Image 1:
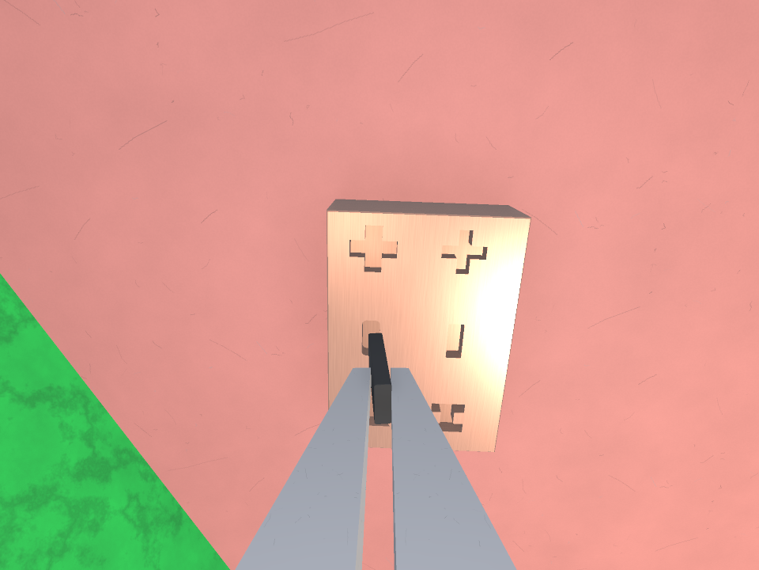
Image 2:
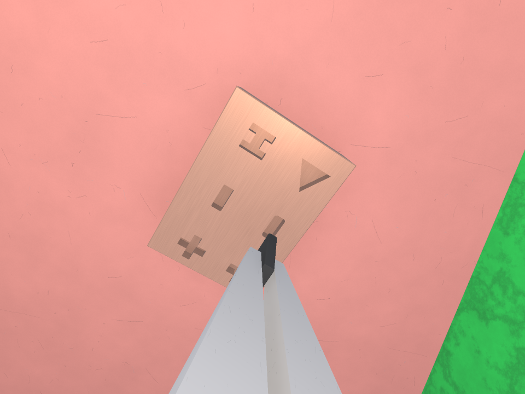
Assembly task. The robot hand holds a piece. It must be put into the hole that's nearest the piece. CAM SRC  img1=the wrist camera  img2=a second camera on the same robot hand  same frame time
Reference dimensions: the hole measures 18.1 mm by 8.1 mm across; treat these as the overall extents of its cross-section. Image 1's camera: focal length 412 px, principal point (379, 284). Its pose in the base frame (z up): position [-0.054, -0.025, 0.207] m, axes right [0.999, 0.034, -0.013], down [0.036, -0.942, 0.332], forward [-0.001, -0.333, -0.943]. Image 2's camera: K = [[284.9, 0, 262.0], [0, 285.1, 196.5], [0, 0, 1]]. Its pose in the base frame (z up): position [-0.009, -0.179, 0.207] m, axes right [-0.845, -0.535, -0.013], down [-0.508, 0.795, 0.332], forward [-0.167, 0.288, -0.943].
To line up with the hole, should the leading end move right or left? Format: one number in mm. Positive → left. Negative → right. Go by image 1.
2.4
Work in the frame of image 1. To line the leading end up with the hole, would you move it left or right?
Left
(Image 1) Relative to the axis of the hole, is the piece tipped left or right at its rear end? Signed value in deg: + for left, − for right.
-5
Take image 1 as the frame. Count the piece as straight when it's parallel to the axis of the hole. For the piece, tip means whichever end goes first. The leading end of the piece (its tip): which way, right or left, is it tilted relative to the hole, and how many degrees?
Left, 5°
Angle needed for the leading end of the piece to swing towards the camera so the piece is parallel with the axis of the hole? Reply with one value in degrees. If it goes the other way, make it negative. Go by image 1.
0
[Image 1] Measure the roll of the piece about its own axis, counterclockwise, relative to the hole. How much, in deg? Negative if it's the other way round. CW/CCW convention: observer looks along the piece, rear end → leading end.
2
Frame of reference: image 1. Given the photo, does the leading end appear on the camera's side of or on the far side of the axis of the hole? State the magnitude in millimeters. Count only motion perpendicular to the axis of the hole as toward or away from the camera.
Camera's side, 4.5 mm
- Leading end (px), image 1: (375, 349)
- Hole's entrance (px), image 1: (370, 338)
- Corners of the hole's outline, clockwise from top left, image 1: (362, 320), (380, 320), (378, 355), (361, 355)
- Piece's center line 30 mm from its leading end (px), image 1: (381, 392)
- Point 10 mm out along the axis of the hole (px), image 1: (369, 348)
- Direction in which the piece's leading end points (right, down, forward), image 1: [-0.08, -0.34, 0.94]
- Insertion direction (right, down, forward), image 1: [0.01, -0.33, 0.94]
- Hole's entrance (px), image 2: (273, 227)
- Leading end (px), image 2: (266, 245)
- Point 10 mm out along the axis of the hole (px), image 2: (273, 234)
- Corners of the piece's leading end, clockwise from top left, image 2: (269, 232), (277, 237), (264, 257), (256, 252)
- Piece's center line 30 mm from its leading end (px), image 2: (262, 271)
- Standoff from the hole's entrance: 19.3 mm
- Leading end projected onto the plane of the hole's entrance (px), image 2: (266, 231)
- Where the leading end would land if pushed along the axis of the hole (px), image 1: (376, 329)
